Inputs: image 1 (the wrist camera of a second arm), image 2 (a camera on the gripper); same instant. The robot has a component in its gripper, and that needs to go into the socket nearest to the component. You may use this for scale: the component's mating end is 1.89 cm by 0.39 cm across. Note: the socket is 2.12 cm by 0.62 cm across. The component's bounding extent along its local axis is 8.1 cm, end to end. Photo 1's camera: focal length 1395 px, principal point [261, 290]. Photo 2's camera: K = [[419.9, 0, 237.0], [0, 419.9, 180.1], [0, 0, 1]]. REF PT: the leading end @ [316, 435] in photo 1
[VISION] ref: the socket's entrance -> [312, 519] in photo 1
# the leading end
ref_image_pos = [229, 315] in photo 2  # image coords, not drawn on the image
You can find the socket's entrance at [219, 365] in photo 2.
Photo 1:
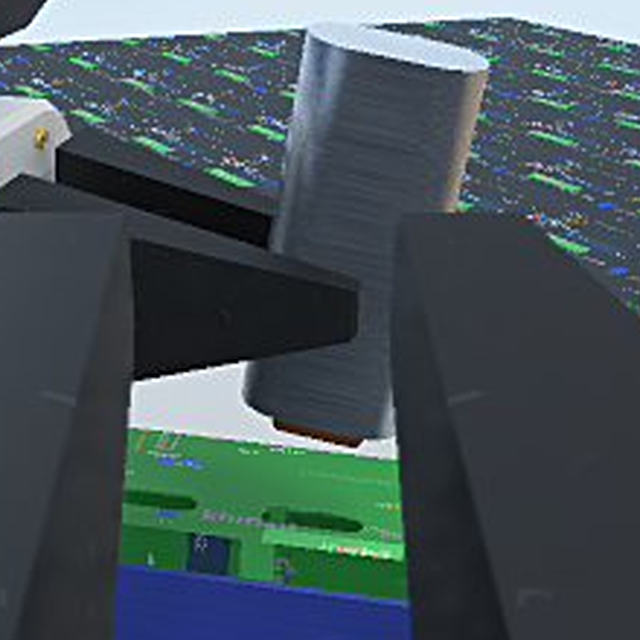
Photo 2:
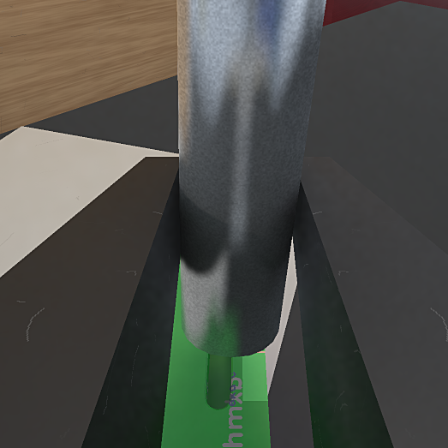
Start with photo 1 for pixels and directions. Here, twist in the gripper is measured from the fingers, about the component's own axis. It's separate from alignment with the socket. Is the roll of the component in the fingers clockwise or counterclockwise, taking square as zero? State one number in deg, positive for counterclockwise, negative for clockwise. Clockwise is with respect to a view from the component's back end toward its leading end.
0.2
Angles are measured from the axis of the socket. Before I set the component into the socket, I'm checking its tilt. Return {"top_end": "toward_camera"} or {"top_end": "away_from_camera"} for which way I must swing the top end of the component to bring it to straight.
{"top_end": "away_from_camera"}
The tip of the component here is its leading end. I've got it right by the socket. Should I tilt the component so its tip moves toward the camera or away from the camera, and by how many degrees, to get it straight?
Tip toward the camera, 3.9°
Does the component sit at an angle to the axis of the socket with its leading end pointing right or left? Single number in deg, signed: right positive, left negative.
-7.0
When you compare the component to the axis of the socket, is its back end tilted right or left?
right
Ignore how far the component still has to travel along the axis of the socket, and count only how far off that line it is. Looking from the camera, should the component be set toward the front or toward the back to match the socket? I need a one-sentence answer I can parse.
It should be set toward the back.
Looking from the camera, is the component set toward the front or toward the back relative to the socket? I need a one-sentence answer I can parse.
It is set toward the front.
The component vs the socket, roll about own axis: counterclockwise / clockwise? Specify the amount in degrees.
0.0°
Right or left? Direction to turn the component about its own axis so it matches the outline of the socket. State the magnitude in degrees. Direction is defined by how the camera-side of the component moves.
0.0°
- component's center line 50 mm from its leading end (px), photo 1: [364, 206]
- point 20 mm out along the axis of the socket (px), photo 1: [318, 432]
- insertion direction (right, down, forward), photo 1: [-0.05, 0.94, 0.33]
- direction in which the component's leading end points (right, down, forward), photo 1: [-0.17, 0.90, 0.40]
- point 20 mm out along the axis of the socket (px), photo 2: [217, 317]
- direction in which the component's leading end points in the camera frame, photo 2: [-0.05, 0.88, 0.47]
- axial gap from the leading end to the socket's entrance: 20.7 mm
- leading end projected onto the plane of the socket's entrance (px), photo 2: [230, 366]
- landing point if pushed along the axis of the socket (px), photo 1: [310, 525]
